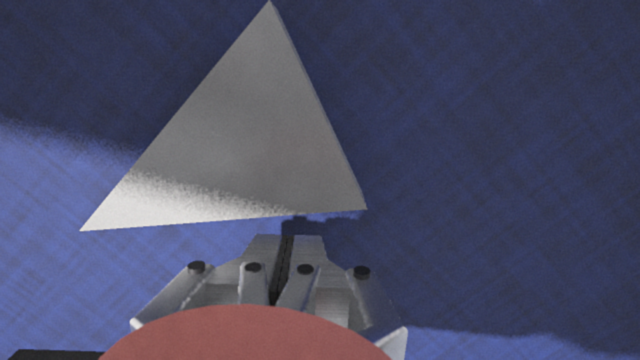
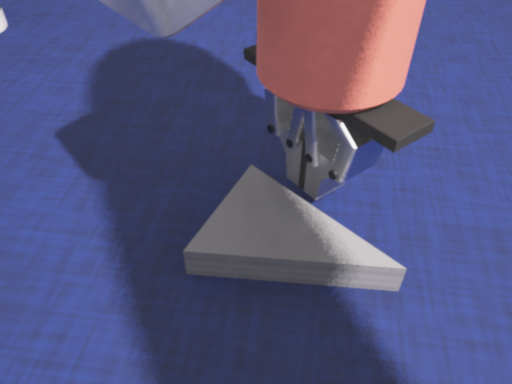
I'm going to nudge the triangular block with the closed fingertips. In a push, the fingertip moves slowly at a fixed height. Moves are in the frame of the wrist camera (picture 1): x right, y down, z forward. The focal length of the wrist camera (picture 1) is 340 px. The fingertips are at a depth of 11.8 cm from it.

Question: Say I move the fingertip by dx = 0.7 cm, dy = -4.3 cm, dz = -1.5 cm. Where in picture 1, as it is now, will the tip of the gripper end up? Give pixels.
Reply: (307, 130)

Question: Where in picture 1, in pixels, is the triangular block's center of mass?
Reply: (241, 150)

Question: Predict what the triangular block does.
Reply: It slides, and turns counterclockwise by about 30° (seen from above).

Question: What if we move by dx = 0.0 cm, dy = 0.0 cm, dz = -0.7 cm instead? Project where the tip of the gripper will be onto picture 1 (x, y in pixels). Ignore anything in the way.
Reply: (286, 266)

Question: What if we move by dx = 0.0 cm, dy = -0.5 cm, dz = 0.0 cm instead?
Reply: (288, 246)
